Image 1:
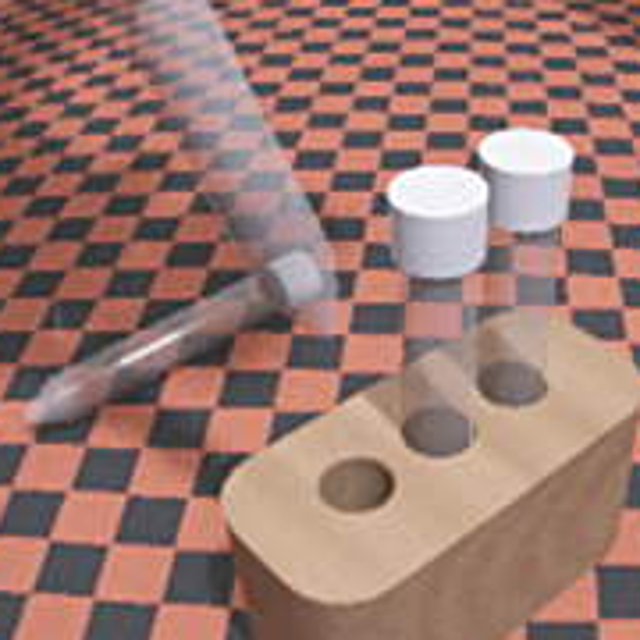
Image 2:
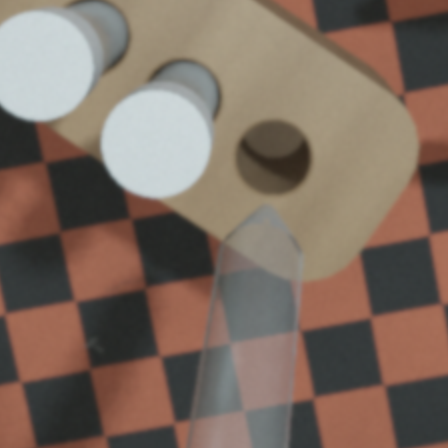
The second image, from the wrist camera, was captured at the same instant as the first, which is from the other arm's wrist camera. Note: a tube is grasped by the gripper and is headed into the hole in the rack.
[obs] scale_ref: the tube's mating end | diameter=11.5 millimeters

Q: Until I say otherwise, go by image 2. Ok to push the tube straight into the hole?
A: Not yet. Tilt the tube's tail end 4° right and 24° toward the top of the picture, pivoting on its tip. Shift the tube 0.8 mm right and 2.6 mm toward the top of the picture. Then slide it straight in.
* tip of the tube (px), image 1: (328, 334)
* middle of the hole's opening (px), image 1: (356, 482)
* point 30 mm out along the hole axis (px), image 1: (343, 335)
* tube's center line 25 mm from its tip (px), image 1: (248, 182)
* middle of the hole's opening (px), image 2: (273, 158)
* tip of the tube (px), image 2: (266, 212)
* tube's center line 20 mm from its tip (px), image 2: (255, 304)
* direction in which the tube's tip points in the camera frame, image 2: [0.07, -0.53, 0.84]
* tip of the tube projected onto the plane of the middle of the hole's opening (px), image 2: (268, 174)
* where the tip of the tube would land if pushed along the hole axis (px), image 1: (342, 476)
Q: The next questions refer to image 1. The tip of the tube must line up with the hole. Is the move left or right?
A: right
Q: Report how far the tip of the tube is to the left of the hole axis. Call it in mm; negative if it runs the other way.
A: 2.1
